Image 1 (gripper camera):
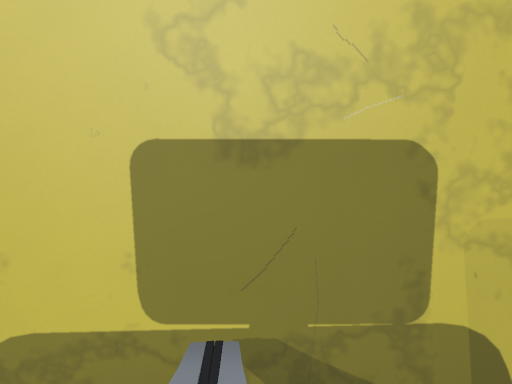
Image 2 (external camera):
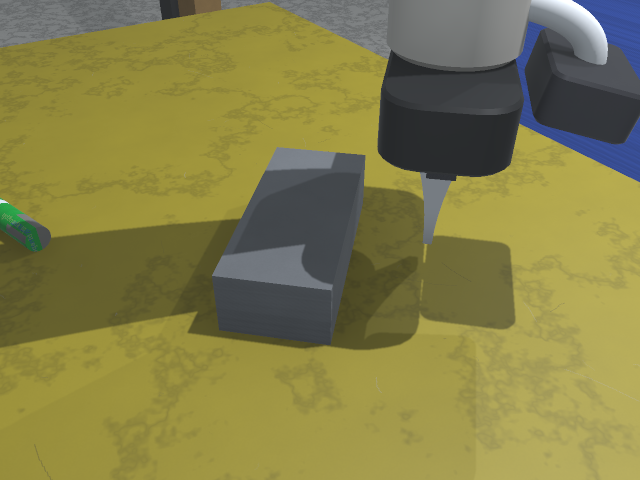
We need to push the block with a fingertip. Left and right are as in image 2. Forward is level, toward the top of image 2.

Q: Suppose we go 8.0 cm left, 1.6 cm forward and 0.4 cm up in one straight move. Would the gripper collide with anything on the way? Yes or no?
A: Yes
